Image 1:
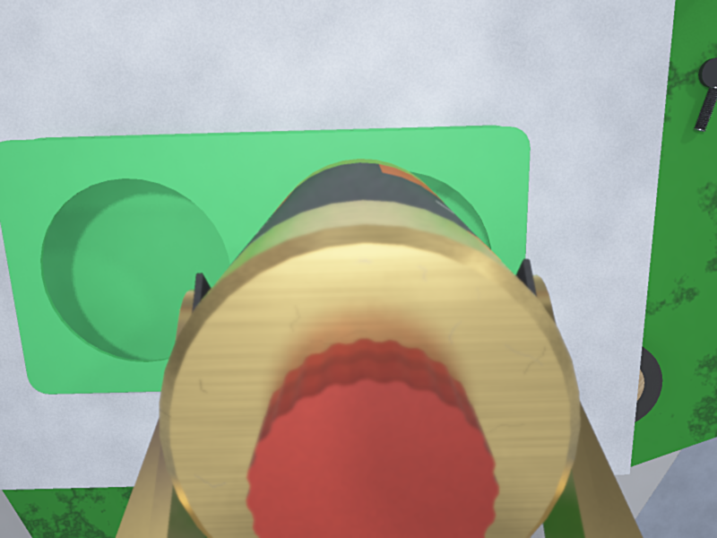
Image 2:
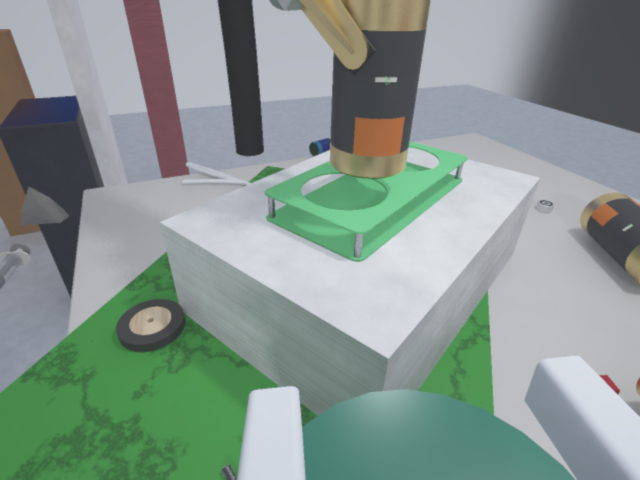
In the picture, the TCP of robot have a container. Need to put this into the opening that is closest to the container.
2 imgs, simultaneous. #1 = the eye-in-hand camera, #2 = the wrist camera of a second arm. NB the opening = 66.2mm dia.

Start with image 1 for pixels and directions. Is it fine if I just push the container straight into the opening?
No. Shift the container 12 mm right and 11 mm toward the bottom of the picture. Then slide it straight in.
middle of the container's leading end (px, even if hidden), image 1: (361, 249)
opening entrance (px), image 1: (396, 266)
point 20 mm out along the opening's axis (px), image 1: (401, 282)
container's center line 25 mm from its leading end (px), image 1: (362, 269)
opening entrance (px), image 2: (344, 189)
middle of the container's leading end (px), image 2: (367, 164)
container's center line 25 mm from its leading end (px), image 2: (370, 130)
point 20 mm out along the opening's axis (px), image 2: (345, 164)
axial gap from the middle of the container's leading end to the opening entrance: 20 mm
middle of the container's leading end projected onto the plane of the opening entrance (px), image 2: (365, 188)
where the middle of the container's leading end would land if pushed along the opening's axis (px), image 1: (361, 236)
